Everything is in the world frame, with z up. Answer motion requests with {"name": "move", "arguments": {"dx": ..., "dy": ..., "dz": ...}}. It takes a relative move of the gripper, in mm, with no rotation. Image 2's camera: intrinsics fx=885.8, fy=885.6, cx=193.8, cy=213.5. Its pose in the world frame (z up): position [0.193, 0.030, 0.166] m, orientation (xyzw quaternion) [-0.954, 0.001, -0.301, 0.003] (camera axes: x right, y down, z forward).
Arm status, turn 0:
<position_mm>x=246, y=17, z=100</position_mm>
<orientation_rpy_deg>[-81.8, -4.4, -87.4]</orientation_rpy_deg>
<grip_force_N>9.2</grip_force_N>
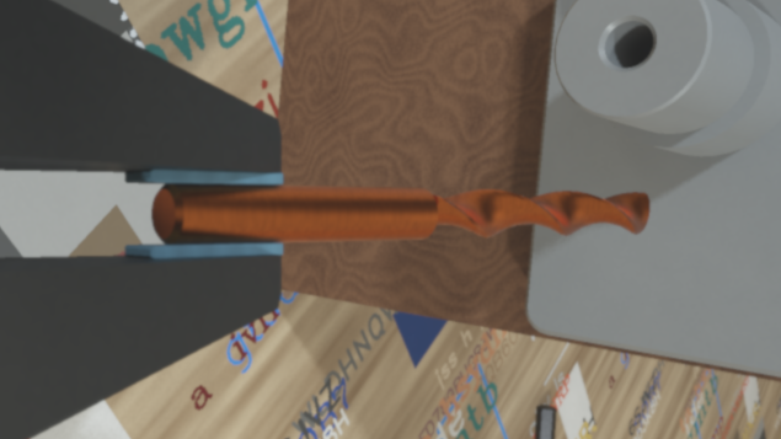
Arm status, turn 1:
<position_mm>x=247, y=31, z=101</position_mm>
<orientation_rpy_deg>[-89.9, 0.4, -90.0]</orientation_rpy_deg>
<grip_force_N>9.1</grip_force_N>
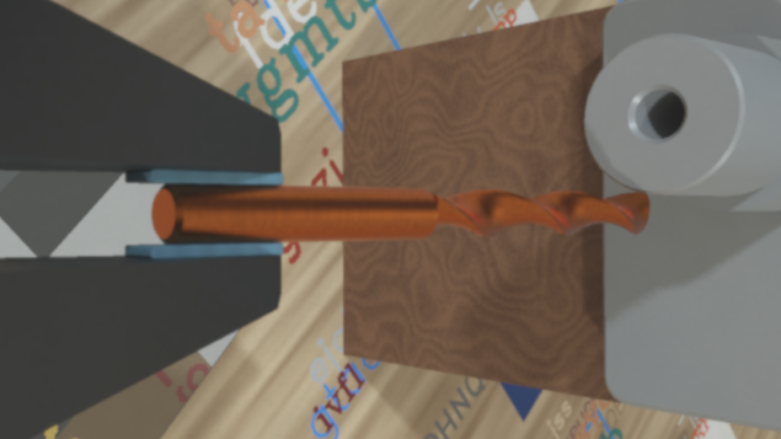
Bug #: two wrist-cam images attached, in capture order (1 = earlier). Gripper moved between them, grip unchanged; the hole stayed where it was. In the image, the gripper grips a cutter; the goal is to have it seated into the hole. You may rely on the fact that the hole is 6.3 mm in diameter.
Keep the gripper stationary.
{"name": "move", "arguments": {"dx": 0, "dy": 0, "dz": 0}}
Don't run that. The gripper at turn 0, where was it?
x=246, y=17, z=100
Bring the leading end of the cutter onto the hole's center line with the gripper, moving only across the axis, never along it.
{"name": "move", "arguments": {"dx": 0, "dy": 12, "dz": 2}}
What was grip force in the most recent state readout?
9.1 N
